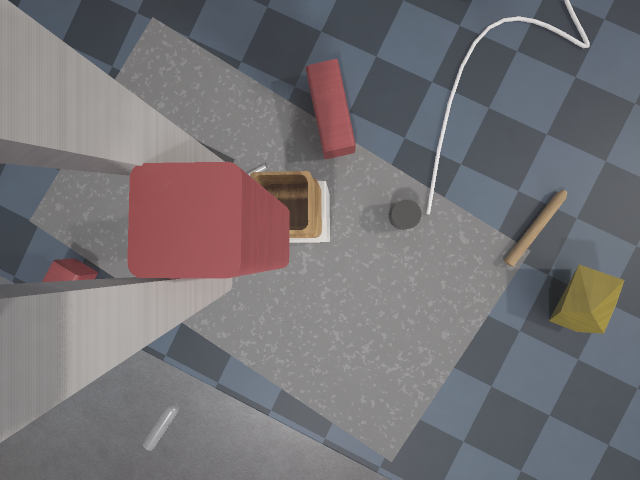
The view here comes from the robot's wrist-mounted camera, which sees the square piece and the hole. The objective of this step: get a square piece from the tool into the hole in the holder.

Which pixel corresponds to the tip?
[257, 236]
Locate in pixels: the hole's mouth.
[280, 202]
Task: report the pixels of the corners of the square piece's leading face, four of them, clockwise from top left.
[227, 205], [289, 204], [289, 268], [226, 268]
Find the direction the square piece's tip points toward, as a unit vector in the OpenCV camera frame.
[0.07, 0.04, 1.00]
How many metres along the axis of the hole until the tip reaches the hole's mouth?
Unclear from nearly end-on: roughly 0.0280 to 0.0490 m. A side view would help.
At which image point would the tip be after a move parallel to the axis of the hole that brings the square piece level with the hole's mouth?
[271, 237]
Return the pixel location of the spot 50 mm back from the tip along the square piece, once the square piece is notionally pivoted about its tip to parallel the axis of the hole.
[222, 235]
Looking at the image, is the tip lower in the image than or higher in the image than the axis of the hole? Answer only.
Lower
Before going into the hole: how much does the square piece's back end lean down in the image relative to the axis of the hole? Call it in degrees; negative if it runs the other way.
-2.6
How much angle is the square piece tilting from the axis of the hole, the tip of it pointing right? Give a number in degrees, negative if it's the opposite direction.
+0.7
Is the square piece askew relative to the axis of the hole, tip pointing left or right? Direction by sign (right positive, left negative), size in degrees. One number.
+0.7
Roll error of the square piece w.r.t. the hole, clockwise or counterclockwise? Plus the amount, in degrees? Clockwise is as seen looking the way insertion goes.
Clockwise, 0.5°
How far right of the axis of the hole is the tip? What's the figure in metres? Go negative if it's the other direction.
-0.0051
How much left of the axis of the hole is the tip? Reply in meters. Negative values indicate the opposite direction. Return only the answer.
+0.0051
